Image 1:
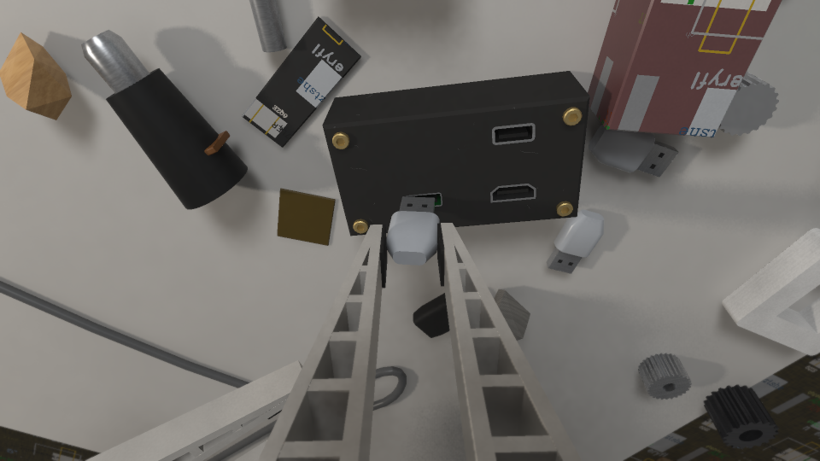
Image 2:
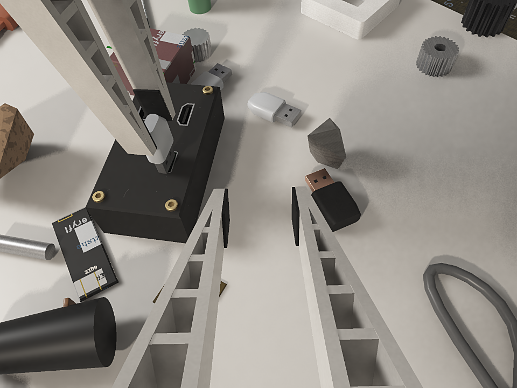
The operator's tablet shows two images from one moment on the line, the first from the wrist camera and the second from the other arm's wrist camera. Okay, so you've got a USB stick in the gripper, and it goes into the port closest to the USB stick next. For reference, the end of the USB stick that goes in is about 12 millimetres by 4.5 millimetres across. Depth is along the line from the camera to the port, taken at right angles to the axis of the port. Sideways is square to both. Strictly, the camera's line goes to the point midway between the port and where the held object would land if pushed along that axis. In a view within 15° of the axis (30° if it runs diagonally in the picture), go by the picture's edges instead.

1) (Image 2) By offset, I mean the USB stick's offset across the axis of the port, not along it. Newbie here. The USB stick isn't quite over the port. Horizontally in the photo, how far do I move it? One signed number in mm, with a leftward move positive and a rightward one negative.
-1 mm
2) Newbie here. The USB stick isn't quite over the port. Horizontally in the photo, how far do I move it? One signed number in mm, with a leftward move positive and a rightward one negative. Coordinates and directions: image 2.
-1 mm
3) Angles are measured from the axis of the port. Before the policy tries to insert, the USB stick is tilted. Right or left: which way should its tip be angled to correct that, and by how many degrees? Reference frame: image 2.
Left, 2 degrees
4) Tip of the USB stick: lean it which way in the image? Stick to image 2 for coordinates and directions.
Left
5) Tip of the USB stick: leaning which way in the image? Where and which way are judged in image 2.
Right
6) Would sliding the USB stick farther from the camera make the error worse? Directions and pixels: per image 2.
No
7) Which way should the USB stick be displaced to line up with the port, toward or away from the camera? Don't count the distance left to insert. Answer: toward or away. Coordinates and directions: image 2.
away
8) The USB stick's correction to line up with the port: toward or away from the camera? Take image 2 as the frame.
Away
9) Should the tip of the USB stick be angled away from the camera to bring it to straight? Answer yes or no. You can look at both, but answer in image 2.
no
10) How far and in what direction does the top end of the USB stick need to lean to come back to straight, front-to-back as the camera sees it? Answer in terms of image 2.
4° away from the camera
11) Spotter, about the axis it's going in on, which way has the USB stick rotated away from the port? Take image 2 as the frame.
Clockwise
